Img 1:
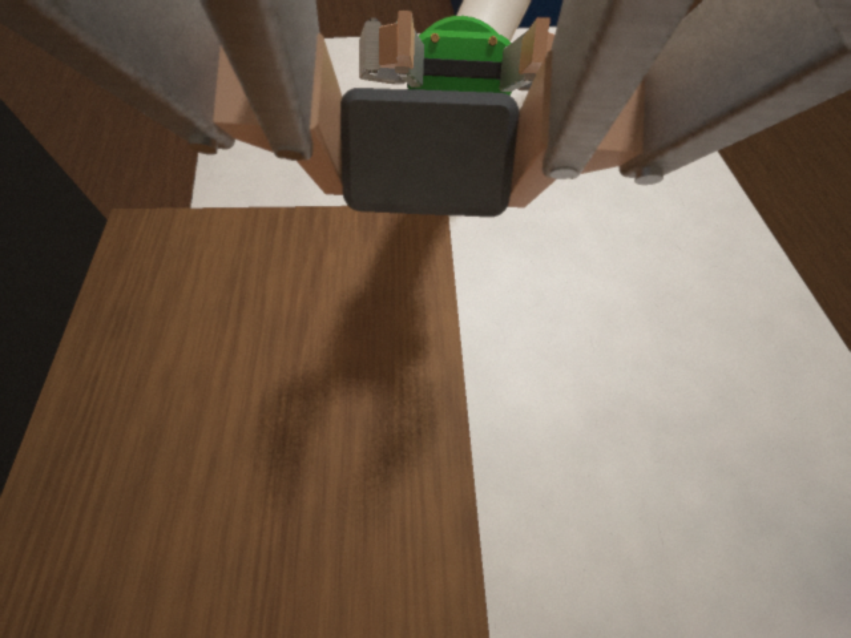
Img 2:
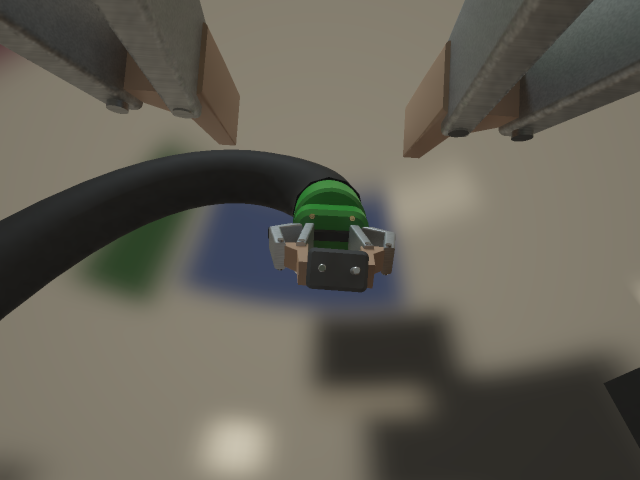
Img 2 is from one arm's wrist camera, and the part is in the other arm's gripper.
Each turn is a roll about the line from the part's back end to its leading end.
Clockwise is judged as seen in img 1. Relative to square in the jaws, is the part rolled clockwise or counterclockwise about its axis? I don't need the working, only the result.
Counterclockwise
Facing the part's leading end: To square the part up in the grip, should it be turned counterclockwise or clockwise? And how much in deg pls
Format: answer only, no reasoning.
Counterclockwise, 1.6 deg
